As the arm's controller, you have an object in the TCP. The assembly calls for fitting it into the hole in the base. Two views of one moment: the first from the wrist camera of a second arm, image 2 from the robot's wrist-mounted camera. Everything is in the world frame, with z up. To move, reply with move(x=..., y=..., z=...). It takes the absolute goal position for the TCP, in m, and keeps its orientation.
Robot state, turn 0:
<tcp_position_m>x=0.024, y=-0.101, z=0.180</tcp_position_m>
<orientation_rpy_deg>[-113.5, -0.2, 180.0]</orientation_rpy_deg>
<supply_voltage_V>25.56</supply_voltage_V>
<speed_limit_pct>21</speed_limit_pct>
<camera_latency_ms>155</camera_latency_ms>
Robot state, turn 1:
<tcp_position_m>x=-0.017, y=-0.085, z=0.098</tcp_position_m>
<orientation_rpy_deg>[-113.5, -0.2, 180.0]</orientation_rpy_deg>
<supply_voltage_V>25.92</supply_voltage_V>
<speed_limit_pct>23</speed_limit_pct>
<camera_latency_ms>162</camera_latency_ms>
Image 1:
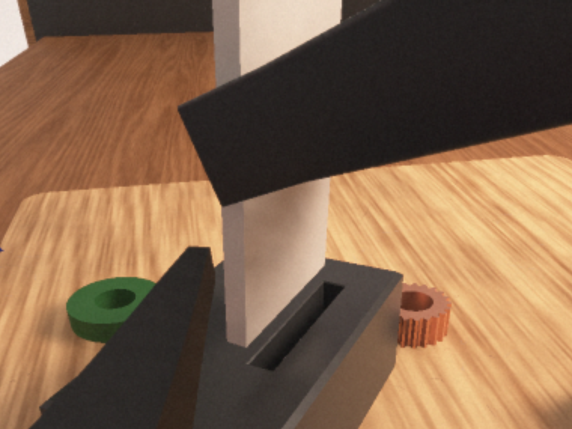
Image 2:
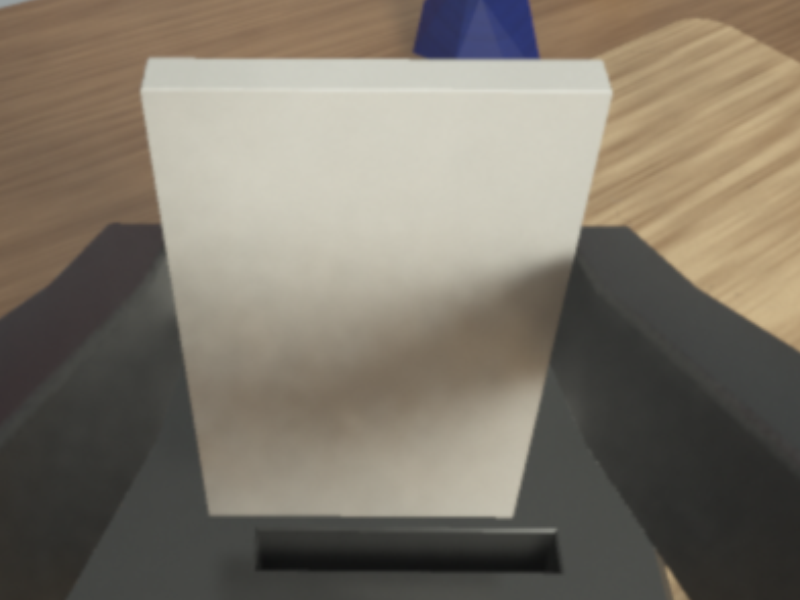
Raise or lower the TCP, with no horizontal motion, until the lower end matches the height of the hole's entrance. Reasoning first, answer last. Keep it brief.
Now at x=-0.017, y=-0.085, z=0.098
Move by x=0.000, y=0.000, z=-0.011
x: -0.017 + 0.000 = -0.017
y: -0.085 + 0.000 = -0.085
z: 0.098 - 0.011 = 0.087
Answer: move(x=-0.017, y=-0.085, z=0.087)

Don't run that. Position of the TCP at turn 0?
x=0.024, y=-0.101, z=0.180
